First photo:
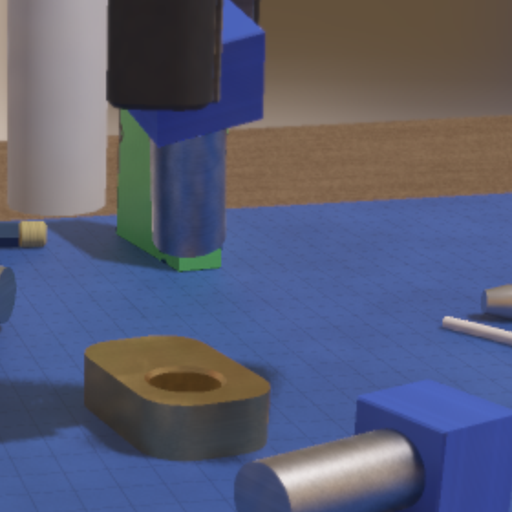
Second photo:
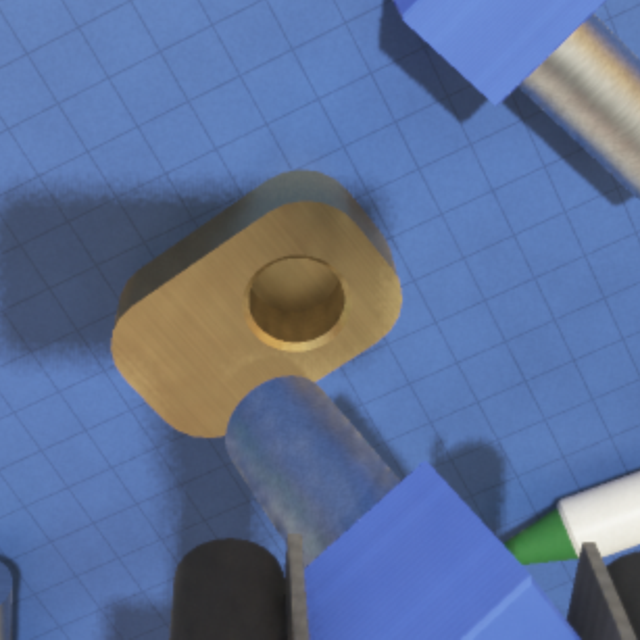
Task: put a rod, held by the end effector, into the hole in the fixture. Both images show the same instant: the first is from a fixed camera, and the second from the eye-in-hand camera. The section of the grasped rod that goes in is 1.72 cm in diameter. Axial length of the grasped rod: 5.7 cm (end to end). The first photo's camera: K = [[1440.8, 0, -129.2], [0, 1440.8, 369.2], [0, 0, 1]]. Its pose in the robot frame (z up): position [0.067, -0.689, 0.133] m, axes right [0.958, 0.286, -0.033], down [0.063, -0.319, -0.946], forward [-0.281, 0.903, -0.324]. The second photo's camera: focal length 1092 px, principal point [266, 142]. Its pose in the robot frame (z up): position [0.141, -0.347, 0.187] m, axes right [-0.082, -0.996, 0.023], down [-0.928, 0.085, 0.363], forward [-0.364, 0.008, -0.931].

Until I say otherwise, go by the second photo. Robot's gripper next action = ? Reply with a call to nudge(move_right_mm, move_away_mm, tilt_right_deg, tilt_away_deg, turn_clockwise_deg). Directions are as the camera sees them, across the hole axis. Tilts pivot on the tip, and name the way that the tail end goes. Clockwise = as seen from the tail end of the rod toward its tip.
nudge(4.6, -0.9, -22, -1, 0)
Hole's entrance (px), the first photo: [185, 378]
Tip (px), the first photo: [188, 236]
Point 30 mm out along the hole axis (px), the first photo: [189, 260]
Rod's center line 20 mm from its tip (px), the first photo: [188, 166]
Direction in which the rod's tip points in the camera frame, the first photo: [0.15, 0.76, 0.63]
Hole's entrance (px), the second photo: [297, 304]
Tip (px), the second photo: [278, 426]
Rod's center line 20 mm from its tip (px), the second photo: [337, 505]
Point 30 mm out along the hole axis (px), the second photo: [306, 401]
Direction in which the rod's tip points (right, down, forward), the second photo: [-0.39, -0.32, 0.86]
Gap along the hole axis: 34.6 mm
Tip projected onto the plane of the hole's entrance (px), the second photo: [271, 310]
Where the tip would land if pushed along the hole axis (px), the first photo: [183, 372]
